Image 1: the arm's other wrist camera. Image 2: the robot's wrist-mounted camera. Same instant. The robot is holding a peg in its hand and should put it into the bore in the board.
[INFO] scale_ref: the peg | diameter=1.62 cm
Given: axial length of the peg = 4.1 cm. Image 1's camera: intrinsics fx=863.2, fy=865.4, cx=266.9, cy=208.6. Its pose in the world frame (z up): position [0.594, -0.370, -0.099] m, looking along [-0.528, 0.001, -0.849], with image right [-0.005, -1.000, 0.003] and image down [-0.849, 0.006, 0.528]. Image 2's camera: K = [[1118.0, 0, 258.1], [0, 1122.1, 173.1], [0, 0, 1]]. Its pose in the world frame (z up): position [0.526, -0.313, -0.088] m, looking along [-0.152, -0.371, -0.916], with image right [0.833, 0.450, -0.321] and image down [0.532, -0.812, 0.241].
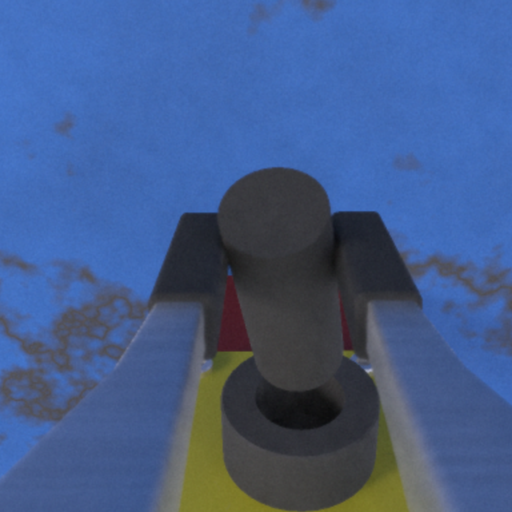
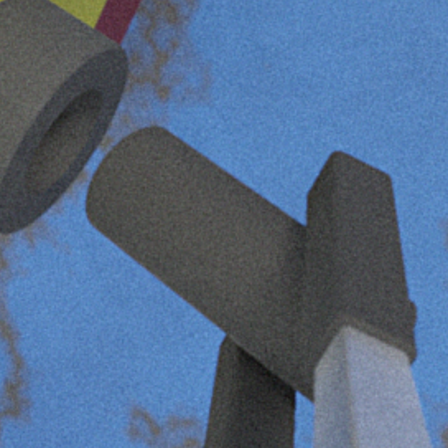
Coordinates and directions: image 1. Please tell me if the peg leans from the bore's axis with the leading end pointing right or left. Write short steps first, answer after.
Leading end at (298, 349)
30 mm back along its center line: (281, 255)
If it were straight, that would be at (301, 208)
The difference has a component of 18.0 px left
At about 6.35 px/mm, that's 18.0 / 6.35 = 2.8 mm
Its back end leans asin(2.8 / 30) = 5° that way, so its leading end points right
=> right
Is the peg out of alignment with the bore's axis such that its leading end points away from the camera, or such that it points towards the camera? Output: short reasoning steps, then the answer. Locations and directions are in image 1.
If it were straight, the peg would be seen about 49° from end-on
It's seen about 29° from end-on
Its back end leans 49 - 29 = 20° towards the camera, so its leading end points away from the camera
=> away
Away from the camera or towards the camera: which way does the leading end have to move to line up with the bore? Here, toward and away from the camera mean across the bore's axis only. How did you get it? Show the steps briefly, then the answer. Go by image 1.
Image 1: leading end at (298, 349), bore at (300, 396)
Image 2: leading end at (133, 180), bore at (64, 142)
Let g be the gap along the axis, d the offset away from image 1's camera, and s the offset to the right in image 1
s ≈ -0.4 mm
In image 1 it looks 8.2 mm out along the axis: 0.72 g + 0.7 d = 8.2
In image 2 it looks 10.2 mm out along the axis: 0.95 g + 0.28 d + 0.12 s = 10.2
Solving: g = 10.5 mm, d = 0.9 mm
=> towards
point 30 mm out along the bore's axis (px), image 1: (302, 264)
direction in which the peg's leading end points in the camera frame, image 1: [0.11, 0.61, 0.79]
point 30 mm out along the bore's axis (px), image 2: (252, 265)
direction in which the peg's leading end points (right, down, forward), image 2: [-0.71, -0.49, 0.50]
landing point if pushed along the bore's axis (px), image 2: (68, 138)
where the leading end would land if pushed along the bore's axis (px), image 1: (297, 393)
